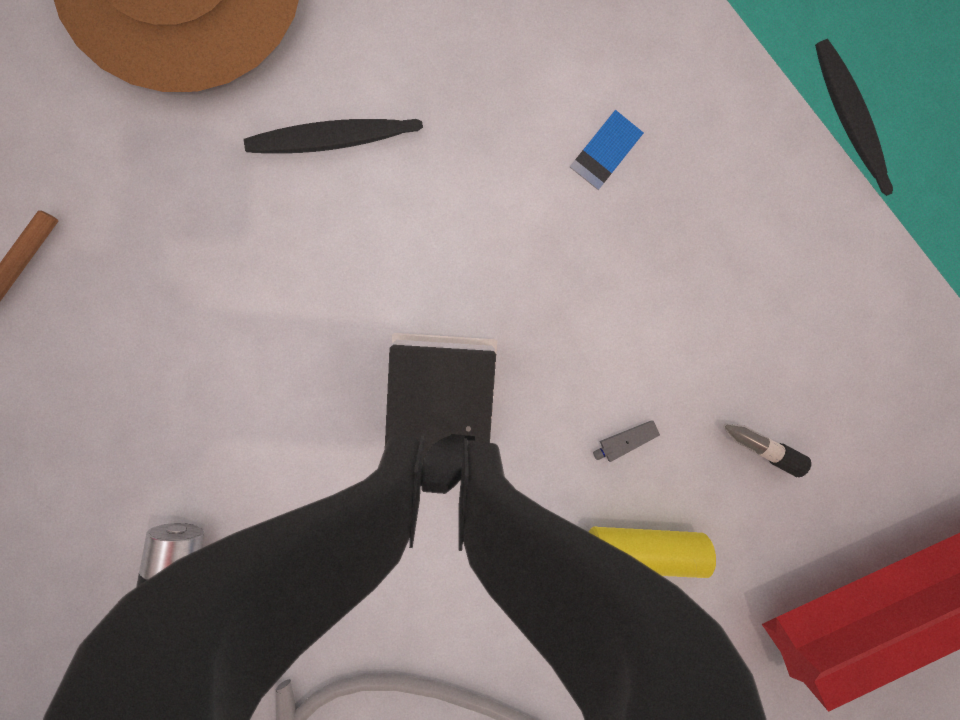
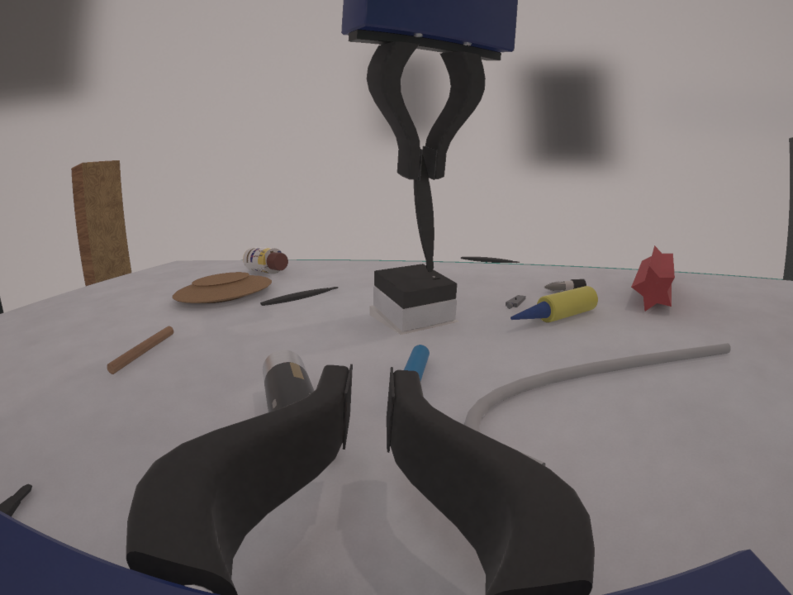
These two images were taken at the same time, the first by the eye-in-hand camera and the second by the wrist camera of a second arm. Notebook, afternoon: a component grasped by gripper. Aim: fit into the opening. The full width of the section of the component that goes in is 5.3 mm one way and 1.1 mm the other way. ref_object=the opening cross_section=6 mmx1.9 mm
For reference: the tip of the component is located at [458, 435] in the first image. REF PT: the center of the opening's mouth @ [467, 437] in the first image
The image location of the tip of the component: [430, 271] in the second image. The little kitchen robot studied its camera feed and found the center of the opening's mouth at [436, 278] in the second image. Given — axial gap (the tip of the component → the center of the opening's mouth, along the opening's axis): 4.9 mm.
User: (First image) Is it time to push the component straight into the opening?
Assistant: Not yet. Tilt the component's rear end 4 deg right and 8 deg away from the camera, pivoting on its leading end. Move the component 3.5 mm right and 2.7 mm away from the camera. Then guide it straight in.
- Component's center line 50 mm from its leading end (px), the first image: [446, 461]
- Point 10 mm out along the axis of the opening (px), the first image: [468, 445]
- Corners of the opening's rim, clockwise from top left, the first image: [460, 435], [475, 436], [475, 440], [459, 439]
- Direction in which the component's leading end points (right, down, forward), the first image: [0.03, 0.02, 1.00]
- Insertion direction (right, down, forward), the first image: [-0.04, -0.12, 0.99]
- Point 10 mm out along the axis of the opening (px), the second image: [437, 265]
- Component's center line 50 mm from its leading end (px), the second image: [423, 198]
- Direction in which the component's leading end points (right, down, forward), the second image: [0.11, 0.95, 0.30]
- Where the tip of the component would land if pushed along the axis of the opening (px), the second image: [430, 278]
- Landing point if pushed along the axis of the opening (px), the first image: [458, 431]
